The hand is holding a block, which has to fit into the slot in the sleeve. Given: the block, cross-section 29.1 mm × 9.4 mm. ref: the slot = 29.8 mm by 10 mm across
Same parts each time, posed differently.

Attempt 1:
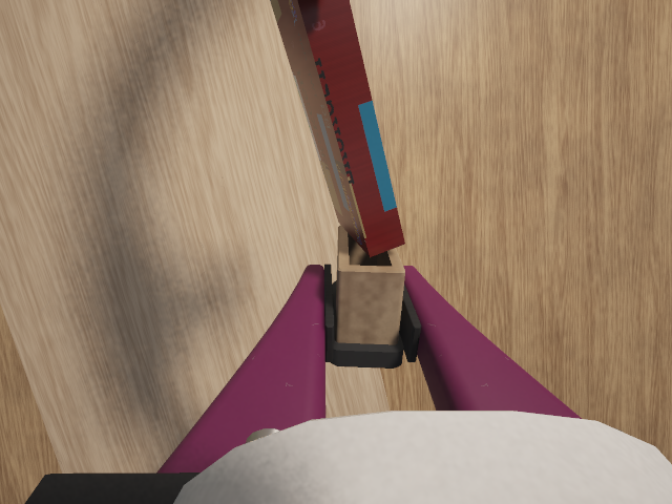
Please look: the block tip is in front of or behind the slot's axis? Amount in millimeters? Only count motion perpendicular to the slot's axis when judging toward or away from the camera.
3.6 mm behind
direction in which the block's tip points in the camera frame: [0.29, 0.87, 0.41]

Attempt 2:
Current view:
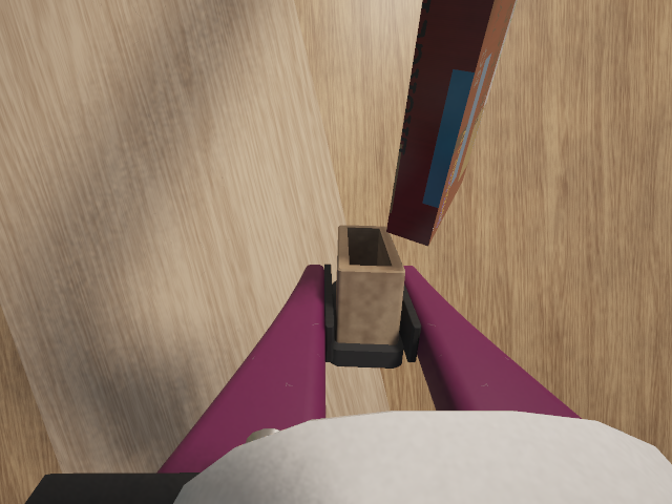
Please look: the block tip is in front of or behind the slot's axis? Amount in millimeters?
5.2 mm in front
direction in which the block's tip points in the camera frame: [-0.01, 0.74, 0.67]

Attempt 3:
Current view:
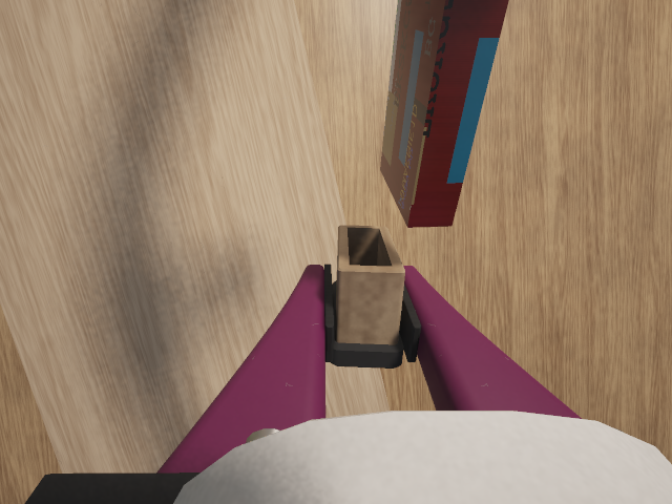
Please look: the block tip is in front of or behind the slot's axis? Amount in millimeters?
5.4 mm in front
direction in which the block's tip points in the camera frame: [-0.01, 0.81, 0.58]

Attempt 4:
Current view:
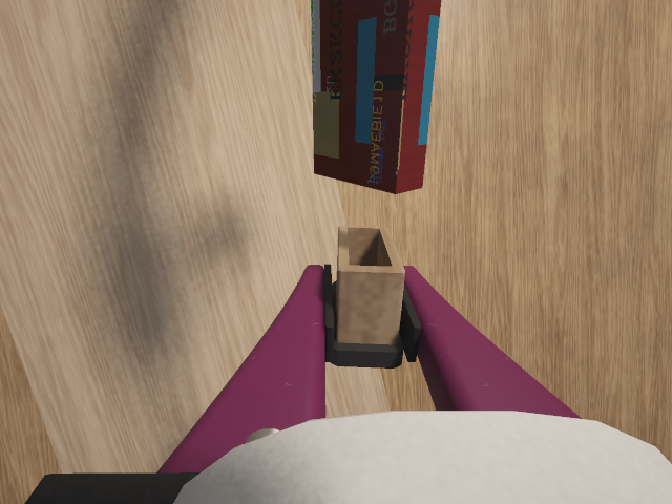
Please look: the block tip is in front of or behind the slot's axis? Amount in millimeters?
1.1 mm in front
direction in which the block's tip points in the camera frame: [0.00, 0.92, 0.39]

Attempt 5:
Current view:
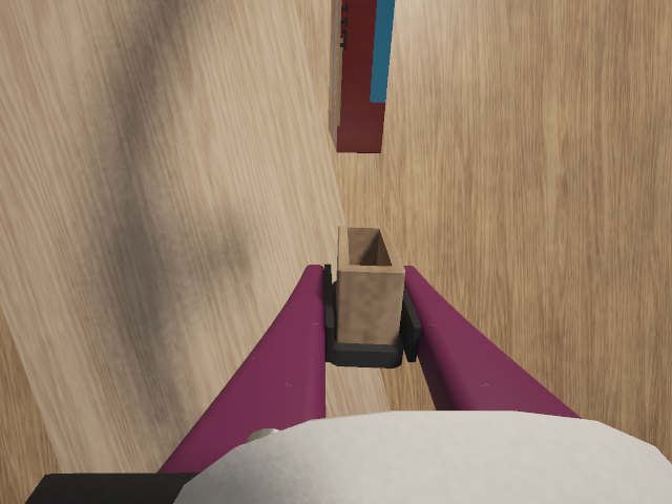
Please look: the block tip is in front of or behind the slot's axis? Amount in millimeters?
1.1 mm in front
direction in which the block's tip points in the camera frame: [-0.03, 0.89, 0.46]
